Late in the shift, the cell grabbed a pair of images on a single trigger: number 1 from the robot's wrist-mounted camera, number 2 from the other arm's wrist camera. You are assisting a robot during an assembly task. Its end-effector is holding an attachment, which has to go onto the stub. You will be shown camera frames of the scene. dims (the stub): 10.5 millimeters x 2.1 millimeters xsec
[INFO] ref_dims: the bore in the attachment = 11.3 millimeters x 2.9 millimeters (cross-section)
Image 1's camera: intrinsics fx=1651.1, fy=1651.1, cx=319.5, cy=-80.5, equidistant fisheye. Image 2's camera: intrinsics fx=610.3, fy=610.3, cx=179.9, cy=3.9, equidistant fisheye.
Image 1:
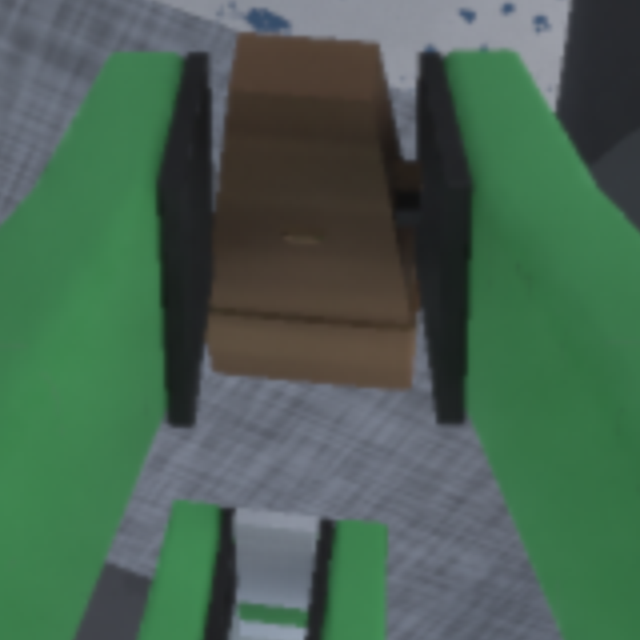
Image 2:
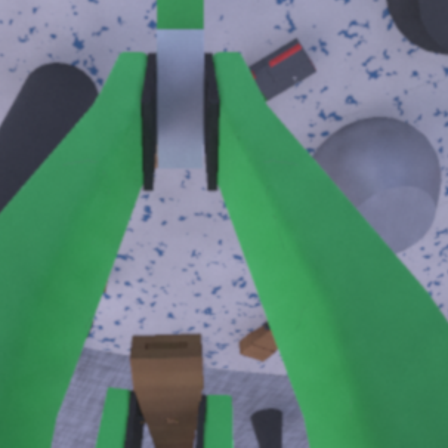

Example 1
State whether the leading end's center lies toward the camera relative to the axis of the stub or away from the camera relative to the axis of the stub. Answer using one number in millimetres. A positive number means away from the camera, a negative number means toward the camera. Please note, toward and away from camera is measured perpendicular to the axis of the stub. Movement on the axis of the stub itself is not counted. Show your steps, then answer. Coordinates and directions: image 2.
Image 2: leading end at [166, 345], stub at [180, 166]
Image 1: leading end at [316, 334], stub at [276, 519]
Let g be the gap along the axis, d the offset away from image 2's camera, and s the offset to the right in image 2
s ≈ -3.8 mm
In image 2 it looks 49.9 mm out along the axis: 0.92 g - 0.39 d - 0.01 s = 49.9
In image 1 it looks 18.2 mm out along the axis: 0.35 g + 0.93 d + 0.12 s = 18.2
Solving: g = 54.1 mm, d = -0.3 mm
So: -0.3
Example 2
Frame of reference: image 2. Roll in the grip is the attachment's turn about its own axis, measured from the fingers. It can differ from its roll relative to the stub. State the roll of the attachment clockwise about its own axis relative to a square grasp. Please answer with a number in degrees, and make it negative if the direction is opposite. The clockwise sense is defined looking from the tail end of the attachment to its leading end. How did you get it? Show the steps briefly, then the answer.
Across its leading end, its midline runs from [130, 346] to [202, 344]
Square in the fingers, that would run from [130, 343] to [202, 346]
So it's rolled about 7° clockwise
So: 7
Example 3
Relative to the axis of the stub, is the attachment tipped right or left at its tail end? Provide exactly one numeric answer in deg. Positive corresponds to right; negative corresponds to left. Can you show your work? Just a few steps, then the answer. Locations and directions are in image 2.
Leading end at [166, 345]
30 mm back along its center line: [172, 419]
If it were straight, that would be at [167, 419]
The difference has a component of 4.9 px right
At about 3.42 px/mm, that's 4.9 / 3.42 = 1.4 mm
Its tail end leans asin(1.4 / 30) = 3° that way, so its leading end points left
So: 3
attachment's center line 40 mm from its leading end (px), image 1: [305, 94]
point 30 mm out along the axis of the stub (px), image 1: [277, 424]
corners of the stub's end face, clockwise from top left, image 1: [235, 507], [318, 516], [316, 532], [233, 522]
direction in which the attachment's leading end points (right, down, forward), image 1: [0.02, 0.67, 0.74]
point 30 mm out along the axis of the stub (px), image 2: [180, 273]
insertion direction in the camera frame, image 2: [0.00, -0.99, -0.13]
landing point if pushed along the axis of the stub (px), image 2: [164, 167]
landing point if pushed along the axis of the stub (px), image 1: [305, 527]
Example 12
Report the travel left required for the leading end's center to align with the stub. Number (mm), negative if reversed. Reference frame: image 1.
3.7
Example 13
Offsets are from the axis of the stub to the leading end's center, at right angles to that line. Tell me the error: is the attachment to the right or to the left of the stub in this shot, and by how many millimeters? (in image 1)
To the right, 3.7 millimeters
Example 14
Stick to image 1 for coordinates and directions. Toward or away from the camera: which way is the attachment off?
Toward the camera
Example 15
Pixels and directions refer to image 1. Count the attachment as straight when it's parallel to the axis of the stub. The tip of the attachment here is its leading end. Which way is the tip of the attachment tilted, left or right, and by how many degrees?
Right, 3 degrees
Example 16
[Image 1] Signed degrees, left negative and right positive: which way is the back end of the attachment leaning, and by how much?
-3°
